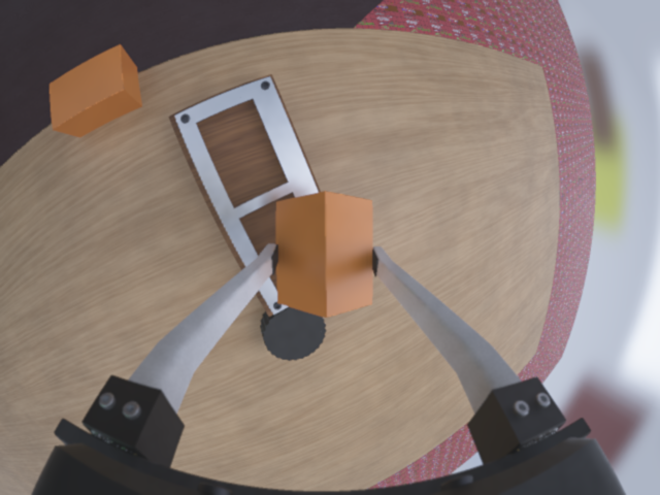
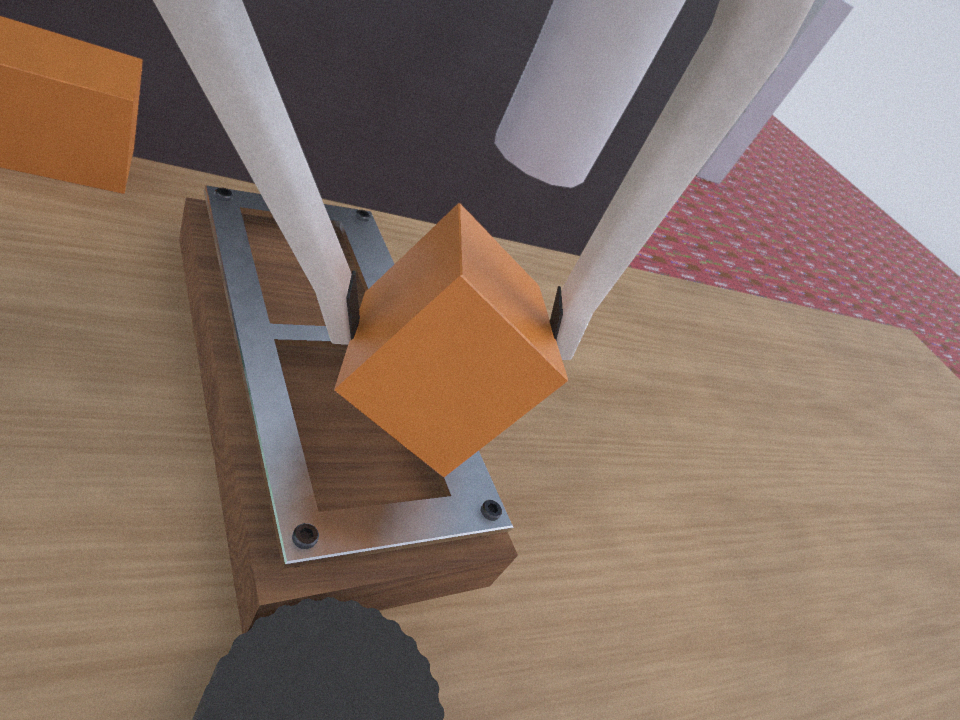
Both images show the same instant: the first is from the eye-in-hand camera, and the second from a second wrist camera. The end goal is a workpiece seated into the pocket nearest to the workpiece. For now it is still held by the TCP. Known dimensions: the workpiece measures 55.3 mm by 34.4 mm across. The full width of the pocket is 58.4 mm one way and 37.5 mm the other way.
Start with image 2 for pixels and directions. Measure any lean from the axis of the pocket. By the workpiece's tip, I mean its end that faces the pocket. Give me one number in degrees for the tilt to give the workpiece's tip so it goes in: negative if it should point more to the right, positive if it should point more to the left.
-20°
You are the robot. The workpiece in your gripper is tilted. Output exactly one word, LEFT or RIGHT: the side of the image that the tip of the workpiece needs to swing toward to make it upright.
RIGHT
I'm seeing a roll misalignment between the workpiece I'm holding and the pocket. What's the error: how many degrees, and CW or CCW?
30° CW
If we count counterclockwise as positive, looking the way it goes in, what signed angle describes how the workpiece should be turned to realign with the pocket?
30°
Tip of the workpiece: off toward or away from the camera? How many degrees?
Toward, 16°
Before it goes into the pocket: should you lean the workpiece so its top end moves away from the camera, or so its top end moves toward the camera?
toward
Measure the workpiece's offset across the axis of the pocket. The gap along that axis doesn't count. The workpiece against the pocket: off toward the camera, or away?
away
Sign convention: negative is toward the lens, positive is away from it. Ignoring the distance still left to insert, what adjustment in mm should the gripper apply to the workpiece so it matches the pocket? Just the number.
-1.1
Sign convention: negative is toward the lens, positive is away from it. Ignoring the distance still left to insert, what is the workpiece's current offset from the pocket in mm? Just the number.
1.1
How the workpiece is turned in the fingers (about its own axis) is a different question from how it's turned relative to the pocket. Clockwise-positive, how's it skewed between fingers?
-2°
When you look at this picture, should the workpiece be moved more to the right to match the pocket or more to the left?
left
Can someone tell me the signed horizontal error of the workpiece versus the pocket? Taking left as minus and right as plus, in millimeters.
+5.0 mm
